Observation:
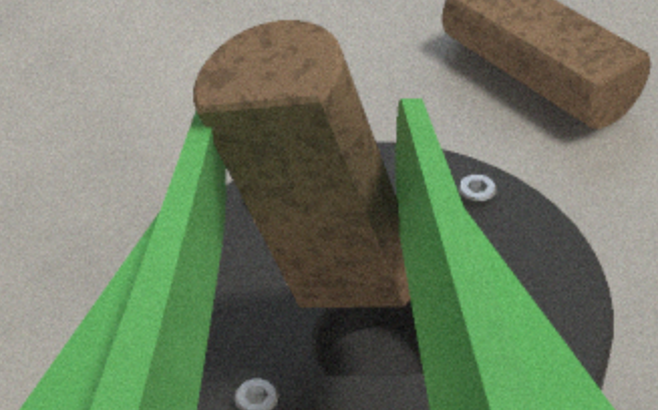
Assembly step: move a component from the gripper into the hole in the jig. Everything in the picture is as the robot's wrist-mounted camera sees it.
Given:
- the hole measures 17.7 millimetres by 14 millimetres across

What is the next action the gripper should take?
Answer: Tilt the component's top 14° right and 6° farther from the camera, pivoting on its bottom. Turn it 11° counterclockwise, as seen from its top. Shift the component 3 mm right and 2 mm closer to the camera. Then push it straight in.
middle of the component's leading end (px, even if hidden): (357,278)
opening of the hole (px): (379,341)
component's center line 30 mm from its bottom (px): (290,128)
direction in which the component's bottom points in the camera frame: [0.33, 0.63, 0.70]
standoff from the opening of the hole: 11 mm
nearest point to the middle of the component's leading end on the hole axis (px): (380,287)
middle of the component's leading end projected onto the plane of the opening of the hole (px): (357,332)
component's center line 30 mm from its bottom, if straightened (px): (354,104)
